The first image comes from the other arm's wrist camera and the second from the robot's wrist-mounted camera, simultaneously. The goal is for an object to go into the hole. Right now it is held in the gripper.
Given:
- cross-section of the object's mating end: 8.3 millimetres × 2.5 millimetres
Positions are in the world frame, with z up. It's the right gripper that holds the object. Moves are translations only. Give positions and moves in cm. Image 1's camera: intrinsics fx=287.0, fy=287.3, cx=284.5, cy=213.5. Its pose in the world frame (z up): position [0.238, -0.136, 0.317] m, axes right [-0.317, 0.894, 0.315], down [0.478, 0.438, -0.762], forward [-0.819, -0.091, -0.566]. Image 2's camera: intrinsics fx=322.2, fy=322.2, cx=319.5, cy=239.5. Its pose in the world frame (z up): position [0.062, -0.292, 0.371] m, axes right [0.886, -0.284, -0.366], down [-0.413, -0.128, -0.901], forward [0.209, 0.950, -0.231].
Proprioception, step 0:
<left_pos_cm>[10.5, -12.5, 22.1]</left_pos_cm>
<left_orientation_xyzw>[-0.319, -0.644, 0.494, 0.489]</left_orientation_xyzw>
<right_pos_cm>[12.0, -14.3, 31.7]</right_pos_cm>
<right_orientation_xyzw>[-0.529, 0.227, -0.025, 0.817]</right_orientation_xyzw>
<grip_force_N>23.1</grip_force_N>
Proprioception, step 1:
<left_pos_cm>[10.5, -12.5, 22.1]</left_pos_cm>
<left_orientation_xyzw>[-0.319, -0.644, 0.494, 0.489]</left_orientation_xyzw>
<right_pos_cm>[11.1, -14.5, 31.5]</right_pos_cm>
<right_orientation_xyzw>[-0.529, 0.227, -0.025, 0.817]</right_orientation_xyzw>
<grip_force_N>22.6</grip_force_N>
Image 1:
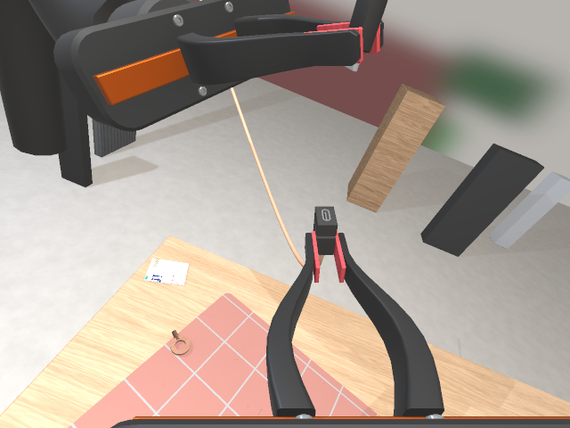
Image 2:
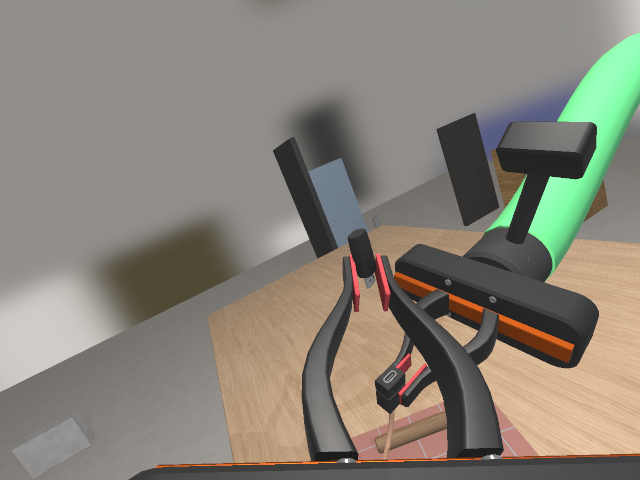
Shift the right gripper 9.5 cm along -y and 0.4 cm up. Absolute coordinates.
[11.1, -24.0, 31.9]
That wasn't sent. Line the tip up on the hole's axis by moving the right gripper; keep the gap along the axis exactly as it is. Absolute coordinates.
[11.7, -14.7, 31.4]
